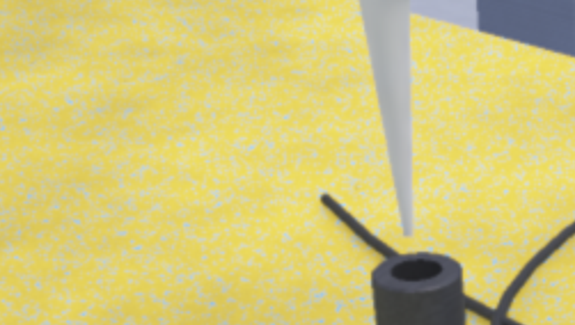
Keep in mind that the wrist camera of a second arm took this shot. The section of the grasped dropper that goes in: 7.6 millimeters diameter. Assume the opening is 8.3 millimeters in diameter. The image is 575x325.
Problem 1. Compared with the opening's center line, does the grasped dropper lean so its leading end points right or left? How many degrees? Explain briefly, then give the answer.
Leading end at (408, 235)
30 mm back along its center line: (389, 51)
If it were straight, that would be at (392, 50)
The difference has a component of 2.3 px left
At about 6.94 px/mm, that's 2.3 / 6.94 = 0.3 mm
Its rear end leans asin(0.3 / 30) = 1° that way, so its leading end points right
Final answer: Right, 1 degree

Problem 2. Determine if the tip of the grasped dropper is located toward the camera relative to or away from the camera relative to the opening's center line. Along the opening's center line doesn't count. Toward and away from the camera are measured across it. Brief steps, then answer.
Leading end at (408, 235), opening at (416, 270)
Gap along the axis ≈ 7.2 mm
Pushed straight in, it lands at (412, 276)
Its miss has a component of 6.1 px toward the camera
Scale that way ≈ 2.68 px/mm
Offset = 6.1 / 2.68 = 2.3 mm
Final answer: Toward
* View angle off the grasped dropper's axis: 66 degrees
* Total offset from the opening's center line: 2.4 mm
